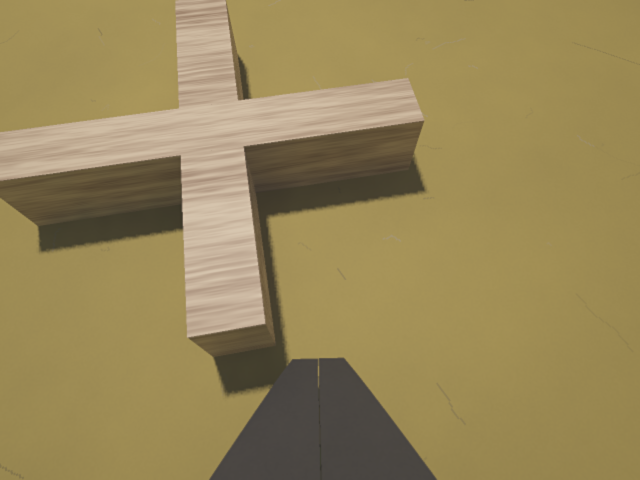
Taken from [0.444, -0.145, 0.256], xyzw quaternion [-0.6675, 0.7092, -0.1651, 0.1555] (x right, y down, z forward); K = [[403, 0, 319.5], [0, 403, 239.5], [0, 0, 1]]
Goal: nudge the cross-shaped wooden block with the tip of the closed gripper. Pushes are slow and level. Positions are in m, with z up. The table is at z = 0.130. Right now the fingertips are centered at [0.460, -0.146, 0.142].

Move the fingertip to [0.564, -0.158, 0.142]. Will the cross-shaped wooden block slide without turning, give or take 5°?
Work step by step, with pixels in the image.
The push goes from [318, 369] to [332, 89].
In the image, it goes mostly up.
The center of mass is at [219, 153].
The push's line passes right of the center of mass.
Pushing up, right of the center of mass, turns it counterclockwise.
Answer: No
